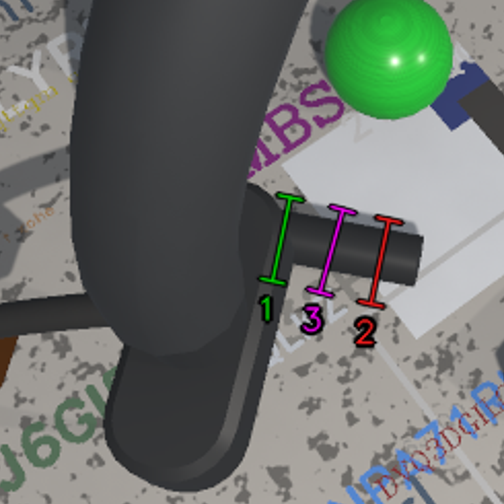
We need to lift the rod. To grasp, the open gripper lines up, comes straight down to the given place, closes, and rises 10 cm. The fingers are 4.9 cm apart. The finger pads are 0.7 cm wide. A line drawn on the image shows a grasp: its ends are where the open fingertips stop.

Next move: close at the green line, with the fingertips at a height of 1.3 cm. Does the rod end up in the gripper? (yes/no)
yes
